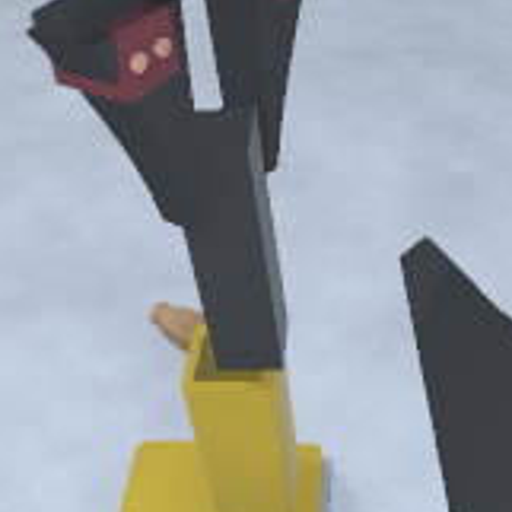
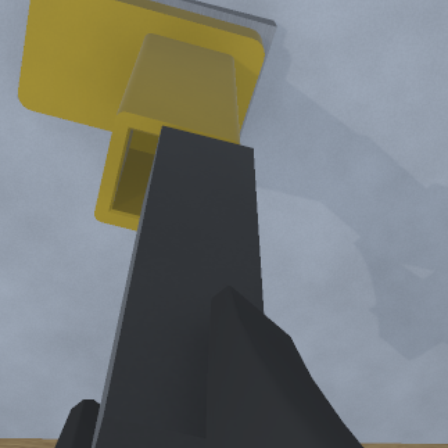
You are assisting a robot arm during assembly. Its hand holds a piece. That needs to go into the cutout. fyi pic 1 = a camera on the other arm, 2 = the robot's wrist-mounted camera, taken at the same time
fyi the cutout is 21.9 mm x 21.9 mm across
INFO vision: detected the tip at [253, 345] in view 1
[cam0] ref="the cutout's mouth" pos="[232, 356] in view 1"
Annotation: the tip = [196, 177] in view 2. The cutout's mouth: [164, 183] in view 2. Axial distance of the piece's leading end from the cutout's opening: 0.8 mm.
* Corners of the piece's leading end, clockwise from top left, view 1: [225, 322], [288, 321], [283, 370], [217, 371]
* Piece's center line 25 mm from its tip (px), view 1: [243, 292]
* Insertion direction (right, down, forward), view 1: [0.15, 0.75, 0.65]
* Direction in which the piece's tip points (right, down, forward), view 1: [0.16, 0.71, 0.69]
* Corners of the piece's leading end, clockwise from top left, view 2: [162, 125], [253, 148], [227, 224], [142, 204]
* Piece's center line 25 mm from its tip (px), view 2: [191, 234]
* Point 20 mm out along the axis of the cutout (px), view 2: [158, 223]
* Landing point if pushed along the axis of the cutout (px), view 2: [196, 175]
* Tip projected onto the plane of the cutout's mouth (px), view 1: [253, 347]

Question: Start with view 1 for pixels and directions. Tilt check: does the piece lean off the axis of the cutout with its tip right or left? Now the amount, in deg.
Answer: Right, 0.8°

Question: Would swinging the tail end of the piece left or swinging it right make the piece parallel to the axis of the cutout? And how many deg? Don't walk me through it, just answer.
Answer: Right, 0.8°

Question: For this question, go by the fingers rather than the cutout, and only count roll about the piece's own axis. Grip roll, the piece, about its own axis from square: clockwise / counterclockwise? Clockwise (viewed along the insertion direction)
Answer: Counterclockwise

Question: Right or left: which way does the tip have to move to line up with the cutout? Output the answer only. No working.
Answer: Left

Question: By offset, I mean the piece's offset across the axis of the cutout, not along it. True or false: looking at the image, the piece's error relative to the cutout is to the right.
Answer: True

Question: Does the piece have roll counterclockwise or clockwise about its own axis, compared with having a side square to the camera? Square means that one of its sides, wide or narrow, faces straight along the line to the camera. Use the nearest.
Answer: Clockwise

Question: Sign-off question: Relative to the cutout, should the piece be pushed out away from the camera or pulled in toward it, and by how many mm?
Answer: In toward the camera, 2 mm

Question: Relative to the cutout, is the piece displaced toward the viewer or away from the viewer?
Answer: Away from the viewer

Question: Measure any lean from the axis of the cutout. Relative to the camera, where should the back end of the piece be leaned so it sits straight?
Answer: Away from the camera

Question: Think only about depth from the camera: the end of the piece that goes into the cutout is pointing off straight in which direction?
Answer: Away from the camera
